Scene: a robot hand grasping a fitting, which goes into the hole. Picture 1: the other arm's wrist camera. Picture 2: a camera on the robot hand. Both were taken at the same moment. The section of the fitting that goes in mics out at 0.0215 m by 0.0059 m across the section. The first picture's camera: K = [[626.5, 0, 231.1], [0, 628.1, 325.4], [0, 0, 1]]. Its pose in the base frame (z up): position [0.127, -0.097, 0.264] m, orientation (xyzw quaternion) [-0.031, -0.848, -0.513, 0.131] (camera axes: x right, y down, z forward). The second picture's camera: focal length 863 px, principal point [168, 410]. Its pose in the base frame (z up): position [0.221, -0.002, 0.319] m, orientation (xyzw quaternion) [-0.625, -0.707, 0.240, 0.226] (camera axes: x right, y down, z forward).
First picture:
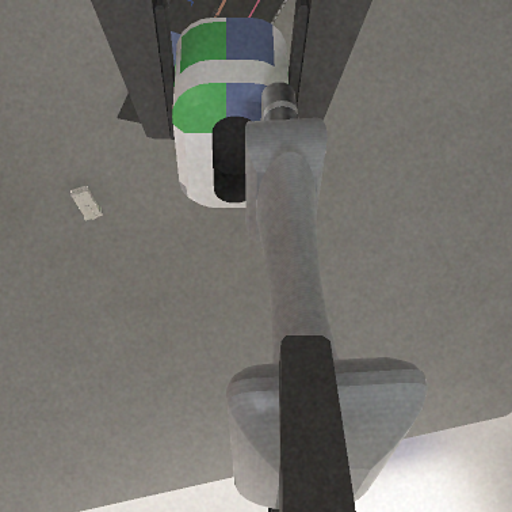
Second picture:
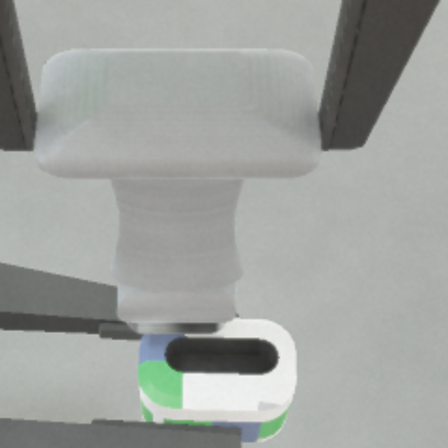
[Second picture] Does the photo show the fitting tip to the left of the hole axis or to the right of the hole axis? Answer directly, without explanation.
Left
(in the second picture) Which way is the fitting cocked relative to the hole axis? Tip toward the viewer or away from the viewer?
Toward
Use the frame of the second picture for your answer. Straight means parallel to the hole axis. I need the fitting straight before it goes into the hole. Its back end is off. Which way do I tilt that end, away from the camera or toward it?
Toward the camera.
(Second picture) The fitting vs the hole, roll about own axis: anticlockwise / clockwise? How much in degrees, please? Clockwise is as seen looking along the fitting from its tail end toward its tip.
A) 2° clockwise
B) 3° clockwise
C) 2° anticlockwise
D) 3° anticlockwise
C
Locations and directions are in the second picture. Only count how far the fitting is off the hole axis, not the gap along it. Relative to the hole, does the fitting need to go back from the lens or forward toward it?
Forward toward the lens, 7.3 mm.
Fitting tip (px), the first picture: [276, 126]
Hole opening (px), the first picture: [235, 163]
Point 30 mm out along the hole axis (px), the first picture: [235, 292]
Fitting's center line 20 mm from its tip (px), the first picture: [286, 213]
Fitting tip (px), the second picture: [176, 322]
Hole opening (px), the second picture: [221, 355]
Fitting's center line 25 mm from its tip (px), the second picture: [176, 252]
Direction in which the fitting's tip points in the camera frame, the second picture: [0.01, 0.45, 0.89]
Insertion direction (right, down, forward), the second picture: [0.01, 0.40, 0.91]
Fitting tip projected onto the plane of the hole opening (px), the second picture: [176, 323]
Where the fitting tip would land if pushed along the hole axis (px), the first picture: [276, 125]
